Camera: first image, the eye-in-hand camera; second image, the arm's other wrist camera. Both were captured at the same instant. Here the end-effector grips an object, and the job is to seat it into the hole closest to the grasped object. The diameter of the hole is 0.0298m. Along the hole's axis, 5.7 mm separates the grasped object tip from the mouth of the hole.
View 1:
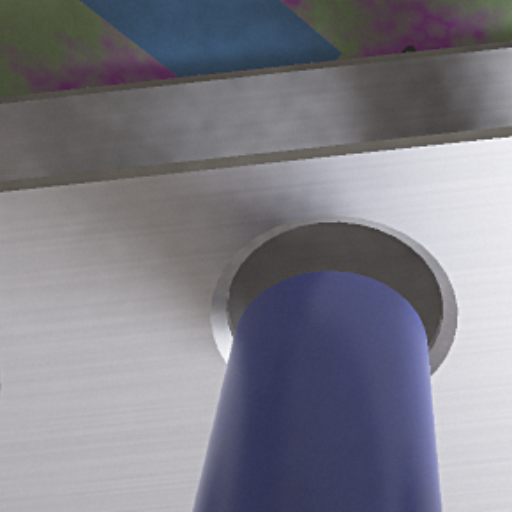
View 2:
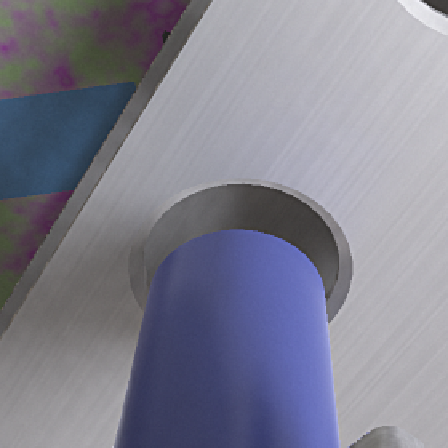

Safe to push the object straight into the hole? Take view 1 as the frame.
Yes. It's lined up and straight, so push it straight in.
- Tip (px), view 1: (330, 350)
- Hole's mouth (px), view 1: (334, 320)
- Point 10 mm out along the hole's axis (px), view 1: (331, 377)
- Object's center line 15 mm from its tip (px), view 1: (323, 451)
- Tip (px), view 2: (237, 301)
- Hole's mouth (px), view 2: (241, 273)
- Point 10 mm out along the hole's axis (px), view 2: (238, 324)
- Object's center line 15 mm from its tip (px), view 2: (231, 393)
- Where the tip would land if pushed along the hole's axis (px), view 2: (239, 273)
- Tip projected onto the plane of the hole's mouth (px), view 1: (332, 319)
